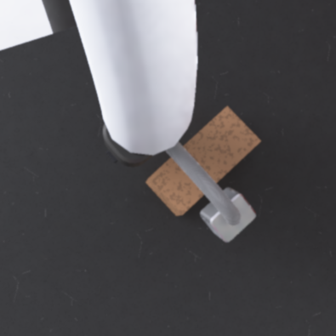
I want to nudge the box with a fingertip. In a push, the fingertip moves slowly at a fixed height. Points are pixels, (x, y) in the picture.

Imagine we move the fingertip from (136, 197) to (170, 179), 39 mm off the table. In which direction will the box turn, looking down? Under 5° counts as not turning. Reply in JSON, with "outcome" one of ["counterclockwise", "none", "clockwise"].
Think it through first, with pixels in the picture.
In the picture, it goes mostly right.
The center of mass is at (200, 162).
The push's line passes through the center of mass.
Pushing right, through the center of mass, slides it with almost no turn.
Answer: {"outcome": "none"}
